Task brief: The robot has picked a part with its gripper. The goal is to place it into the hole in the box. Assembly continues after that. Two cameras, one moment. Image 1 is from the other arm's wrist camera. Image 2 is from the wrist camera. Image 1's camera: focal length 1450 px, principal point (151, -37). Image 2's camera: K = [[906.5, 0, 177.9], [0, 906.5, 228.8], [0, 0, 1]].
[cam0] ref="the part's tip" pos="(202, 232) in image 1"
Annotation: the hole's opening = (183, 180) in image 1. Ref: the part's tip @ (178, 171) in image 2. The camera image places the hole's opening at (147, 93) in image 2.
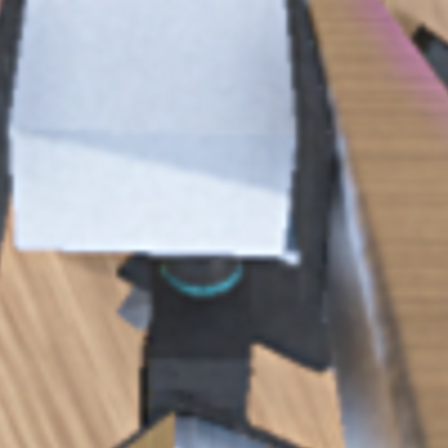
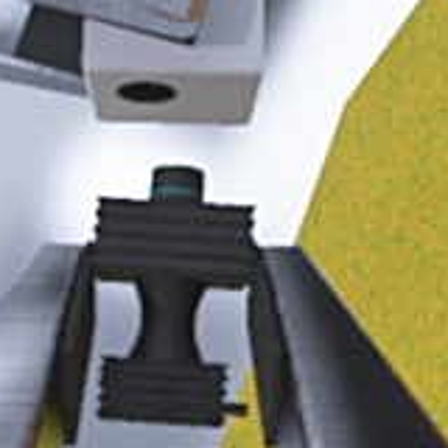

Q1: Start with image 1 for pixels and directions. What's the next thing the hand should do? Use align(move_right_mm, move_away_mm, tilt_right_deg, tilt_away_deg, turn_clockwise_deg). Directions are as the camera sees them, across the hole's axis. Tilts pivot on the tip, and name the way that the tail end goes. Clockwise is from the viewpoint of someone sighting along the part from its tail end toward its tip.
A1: align(-2.4, -5.9, 0, 2, 0)
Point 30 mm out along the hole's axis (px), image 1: (175, 352)
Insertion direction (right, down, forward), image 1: [0.02, -0.78, -0.62]
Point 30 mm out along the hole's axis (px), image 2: (141, 261)
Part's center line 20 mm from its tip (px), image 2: (170, 287)
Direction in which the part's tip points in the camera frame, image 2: [0.07, -0.97, 0.21]
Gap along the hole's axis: 15 mm
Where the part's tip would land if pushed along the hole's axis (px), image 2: (180, 88)
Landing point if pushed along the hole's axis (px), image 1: (207, 142)
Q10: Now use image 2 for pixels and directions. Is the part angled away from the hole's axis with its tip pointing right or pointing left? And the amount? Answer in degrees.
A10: 2° right
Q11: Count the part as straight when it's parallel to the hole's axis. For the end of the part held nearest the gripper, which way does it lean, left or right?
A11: left
